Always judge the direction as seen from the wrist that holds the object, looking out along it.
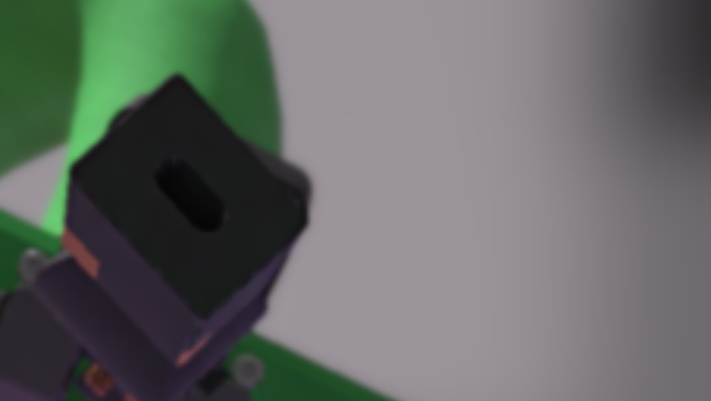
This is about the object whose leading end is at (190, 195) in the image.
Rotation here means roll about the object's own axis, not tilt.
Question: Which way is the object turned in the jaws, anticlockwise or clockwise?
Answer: anticlockwise
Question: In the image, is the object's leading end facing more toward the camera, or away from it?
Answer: toward
